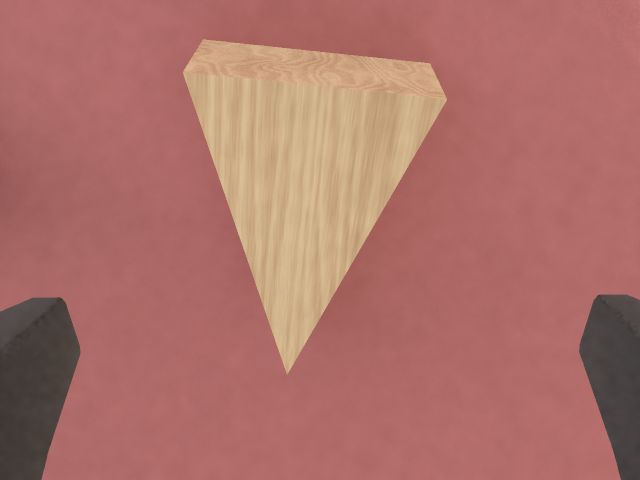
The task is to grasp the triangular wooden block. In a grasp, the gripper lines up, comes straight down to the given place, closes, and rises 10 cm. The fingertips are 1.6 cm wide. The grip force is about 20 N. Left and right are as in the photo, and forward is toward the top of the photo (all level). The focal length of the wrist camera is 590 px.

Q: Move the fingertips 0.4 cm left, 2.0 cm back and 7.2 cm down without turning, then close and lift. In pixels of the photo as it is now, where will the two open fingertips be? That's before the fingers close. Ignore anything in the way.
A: [152, 223] and [478, 221]

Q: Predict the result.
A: It's held firmly, and lifts cleanly.

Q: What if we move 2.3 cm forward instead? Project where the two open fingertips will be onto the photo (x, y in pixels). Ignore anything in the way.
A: [44, 232] and [617, 229]

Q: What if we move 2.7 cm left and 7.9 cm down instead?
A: [78, 158] and [412, 155]

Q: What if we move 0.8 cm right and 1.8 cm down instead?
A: [132, 274] and [591, 271]

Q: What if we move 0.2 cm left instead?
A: [65, 325] and [579, 322]

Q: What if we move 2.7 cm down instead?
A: [112, 250] and [545, 248]
